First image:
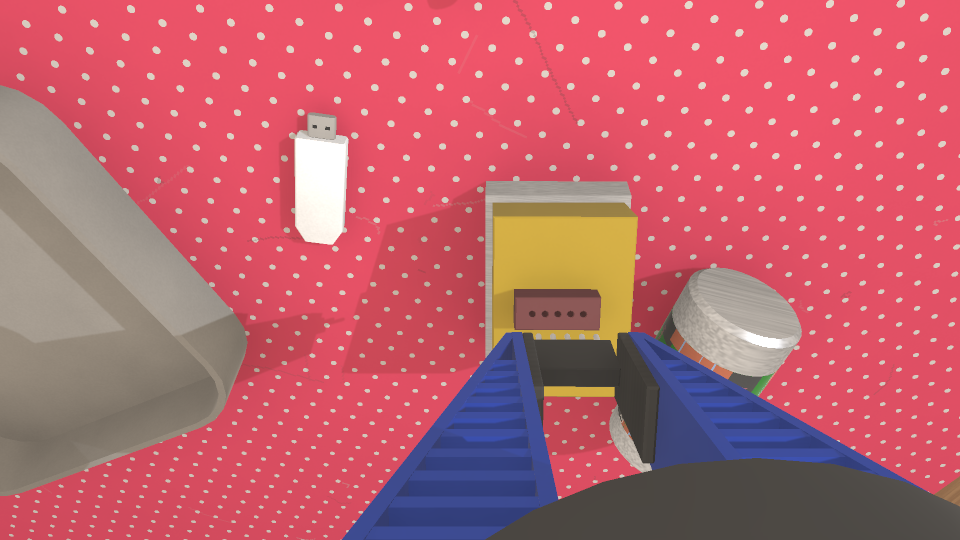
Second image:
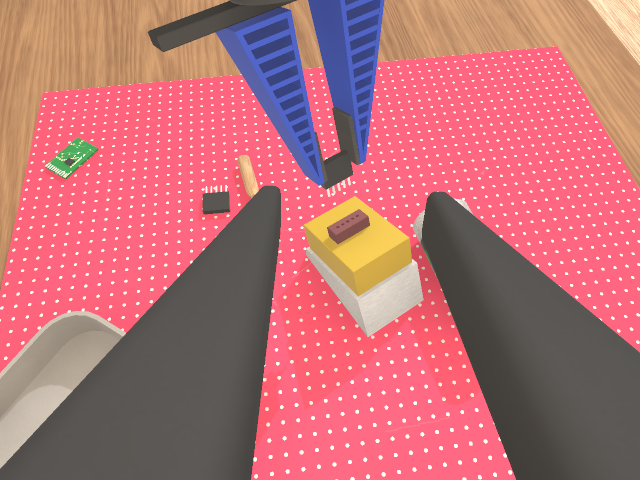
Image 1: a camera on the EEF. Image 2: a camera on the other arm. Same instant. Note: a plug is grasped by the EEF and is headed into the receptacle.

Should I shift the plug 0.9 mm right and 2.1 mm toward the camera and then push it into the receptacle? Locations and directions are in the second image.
Yes. It's already straight, so go ahead.
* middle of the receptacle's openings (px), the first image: (557,314)
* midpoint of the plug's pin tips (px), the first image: (567,336)
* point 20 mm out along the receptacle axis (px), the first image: (565,342)
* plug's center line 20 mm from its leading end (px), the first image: (576,373)
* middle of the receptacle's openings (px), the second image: (347,221)
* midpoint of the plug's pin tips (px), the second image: (339,190)
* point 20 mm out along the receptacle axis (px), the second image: (342,194)
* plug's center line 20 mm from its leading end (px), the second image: (333,161)
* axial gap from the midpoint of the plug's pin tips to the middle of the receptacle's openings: 21.8 mm
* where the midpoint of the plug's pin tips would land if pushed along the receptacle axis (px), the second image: (345,219)
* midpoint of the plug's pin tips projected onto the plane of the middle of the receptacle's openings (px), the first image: (558,306)
